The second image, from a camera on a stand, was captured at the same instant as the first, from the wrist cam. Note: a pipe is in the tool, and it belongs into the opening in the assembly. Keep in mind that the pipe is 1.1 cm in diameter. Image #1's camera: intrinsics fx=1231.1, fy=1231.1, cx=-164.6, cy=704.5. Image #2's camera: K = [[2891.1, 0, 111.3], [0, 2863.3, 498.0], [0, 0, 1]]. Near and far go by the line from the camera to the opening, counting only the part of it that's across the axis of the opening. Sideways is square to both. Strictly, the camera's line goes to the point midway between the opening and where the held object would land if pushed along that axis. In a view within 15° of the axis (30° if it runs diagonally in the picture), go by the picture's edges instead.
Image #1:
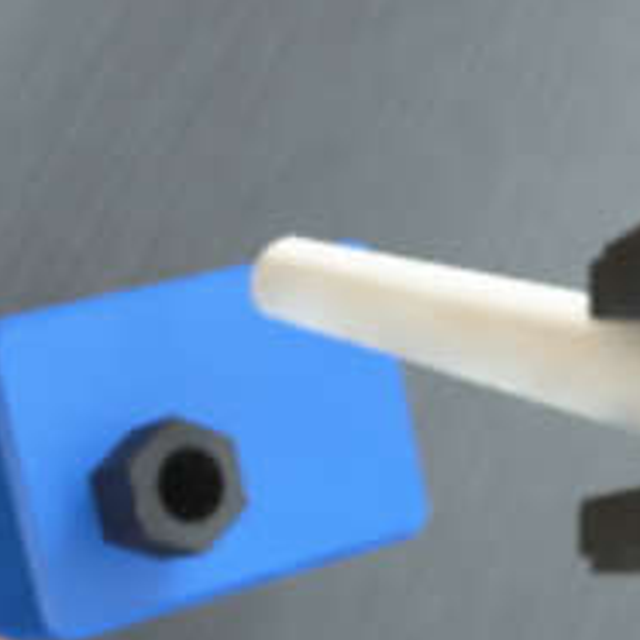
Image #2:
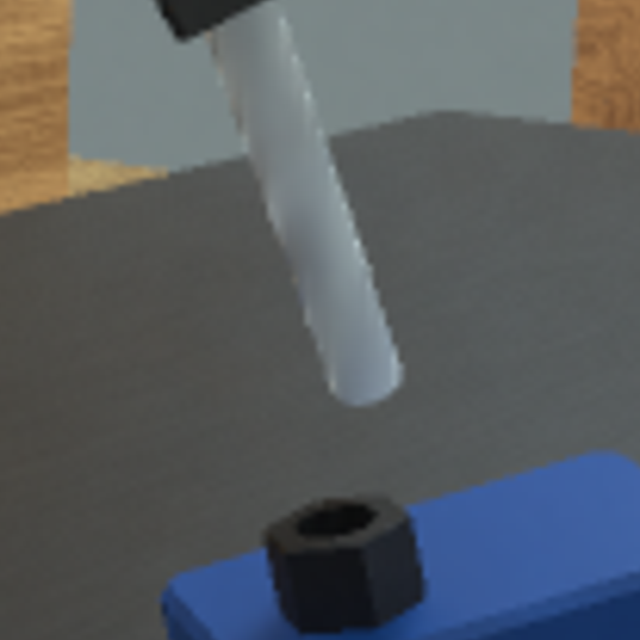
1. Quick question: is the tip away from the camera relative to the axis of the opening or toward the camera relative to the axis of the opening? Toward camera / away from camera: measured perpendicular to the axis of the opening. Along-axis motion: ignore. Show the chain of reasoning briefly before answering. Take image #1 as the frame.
Image #1: tip at (285, 279), opening at (191, 485)
Image #2: tip at (366, 379), opening at (335, 521)
Let g be the gap along the axis, d the offset away from image #1's camera, and s the offset downward in image #1
s ≈ -24.7 mm
In image #1 it looks 18.6 mm out along the axis: 0.55 g + 0.83 d + 0.09 s = 18.6
In image #2 it looks 20.6 mm out along the axis: 0.93 g + 0.12 d - 0.34 s = 20.6
Solving: g = 10.8 mm, d = 17.9 mm
Answer: Away
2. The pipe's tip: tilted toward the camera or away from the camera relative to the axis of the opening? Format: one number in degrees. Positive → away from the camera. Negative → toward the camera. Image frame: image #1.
+14
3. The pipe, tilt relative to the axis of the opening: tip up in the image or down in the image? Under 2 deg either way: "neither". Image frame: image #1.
Up
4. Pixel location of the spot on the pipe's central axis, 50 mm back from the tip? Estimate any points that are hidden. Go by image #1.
(501, 333)
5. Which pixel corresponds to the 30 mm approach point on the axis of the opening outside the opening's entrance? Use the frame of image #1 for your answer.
(319, 456)
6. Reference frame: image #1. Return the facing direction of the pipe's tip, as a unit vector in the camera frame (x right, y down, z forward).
[-0.16, -0.43, 0.89]
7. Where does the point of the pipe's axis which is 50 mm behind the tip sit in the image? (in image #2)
(280, 130)
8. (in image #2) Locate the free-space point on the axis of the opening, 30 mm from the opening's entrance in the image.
(297, 328)
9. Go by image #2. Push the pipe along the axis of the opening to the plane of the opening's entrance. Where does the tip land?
(379, 445)
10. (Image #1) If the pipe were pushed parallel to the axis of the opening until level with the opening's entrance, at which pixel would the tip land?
(241, 299)
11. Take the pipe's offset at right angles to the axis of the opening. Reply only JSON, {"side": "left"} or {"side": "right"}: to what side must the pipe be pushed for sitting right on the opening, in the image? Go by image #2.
{"side": "left"}
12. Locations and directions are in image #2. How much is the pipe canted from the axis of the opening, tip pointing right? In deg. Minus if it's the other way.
+6
